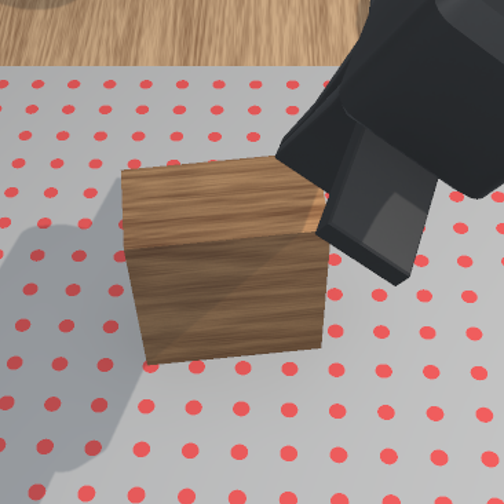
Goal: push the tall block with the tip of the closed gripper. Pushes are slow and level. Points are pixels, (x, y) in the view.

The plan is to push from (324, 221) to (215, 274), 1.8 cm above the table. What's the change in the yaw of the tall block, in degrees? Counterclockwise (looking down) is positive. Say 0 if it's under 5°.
0
